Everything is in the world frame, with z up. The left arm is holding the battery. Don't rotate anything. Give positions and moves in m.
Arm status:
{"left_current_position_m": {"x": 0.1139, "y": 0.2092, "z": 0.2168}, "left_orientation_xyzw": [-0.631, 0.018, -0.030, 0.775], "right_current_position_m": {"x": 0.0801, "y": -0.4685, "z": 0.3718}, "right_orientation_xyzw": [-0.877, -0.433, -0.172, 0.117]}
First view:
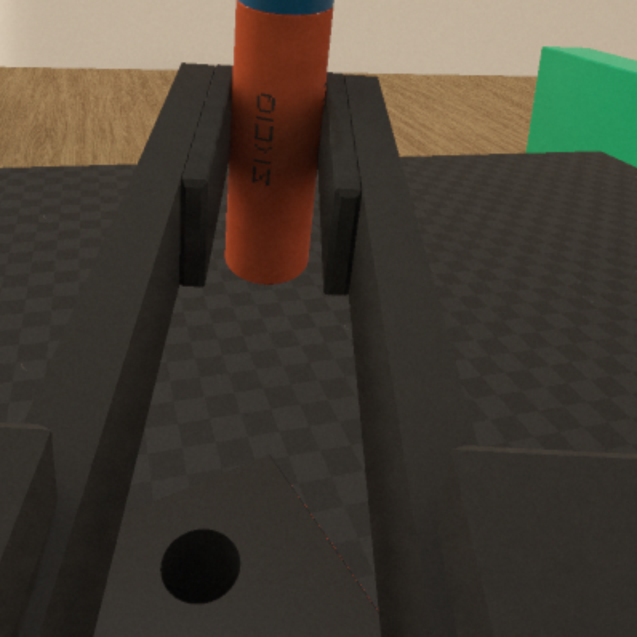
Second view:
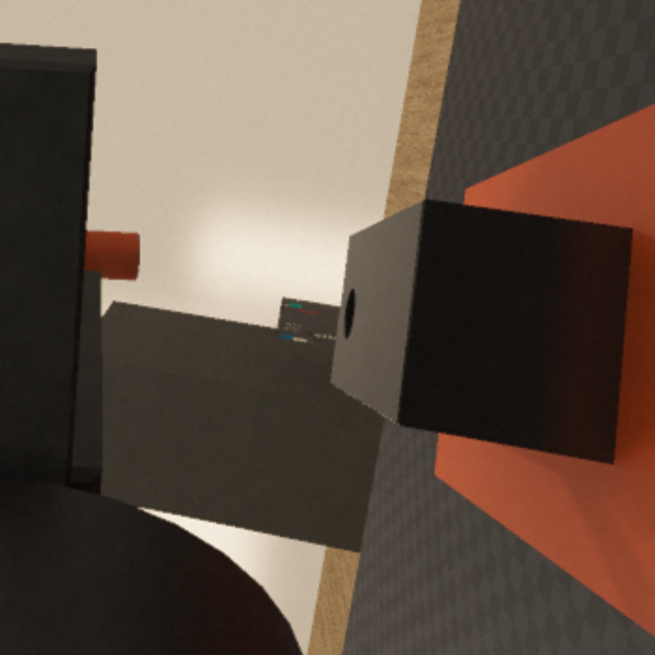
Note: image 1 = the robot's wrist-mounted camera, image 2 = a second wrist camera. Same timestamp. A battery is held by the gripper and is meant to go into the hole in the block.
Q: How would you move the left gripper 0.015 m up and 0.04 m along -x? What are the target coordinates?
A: {"x": 0.0739, "y": 0.2092, "z": 0.2318}
